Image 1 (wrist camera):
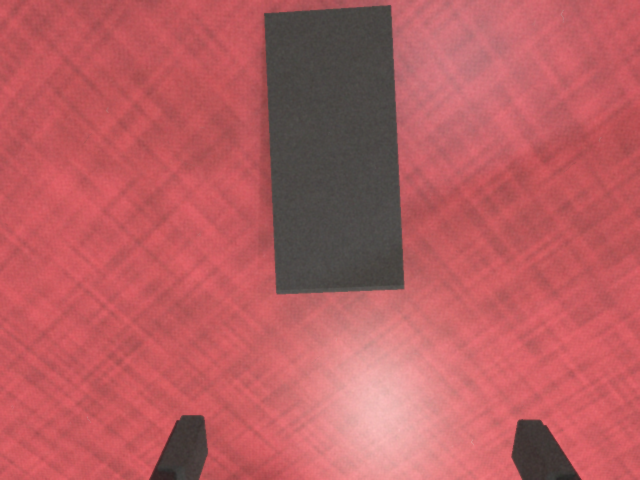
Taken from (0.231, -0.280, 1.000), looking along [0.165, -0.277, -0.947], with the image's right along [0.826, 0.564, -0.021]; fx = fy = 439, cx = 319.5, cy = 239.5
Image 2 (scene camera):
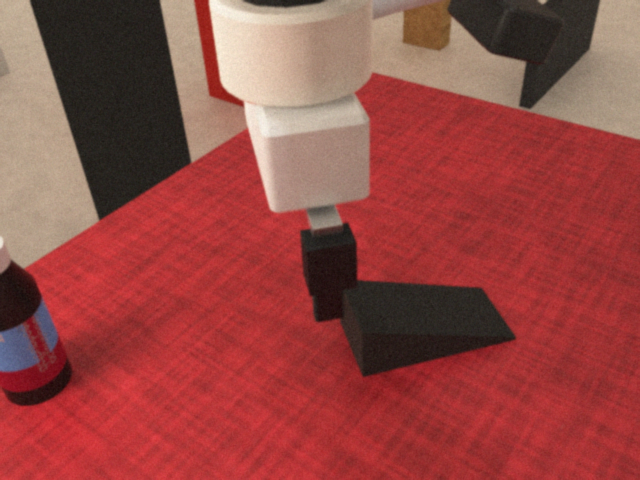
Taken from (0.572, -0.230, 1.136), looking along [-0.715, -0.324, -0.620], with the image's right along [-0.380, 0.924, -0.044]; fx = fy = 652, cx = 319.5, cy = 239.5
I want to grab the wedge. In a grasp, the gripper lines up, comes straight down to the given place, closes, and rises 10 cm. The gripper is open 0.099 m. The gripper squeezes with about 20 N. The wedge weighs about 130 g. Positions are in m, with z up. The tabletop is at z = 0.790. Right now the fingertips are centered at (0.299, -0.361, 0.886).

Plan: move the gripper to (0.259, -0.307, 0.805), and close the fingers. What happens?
It's held firmly, and lifts cleanly.
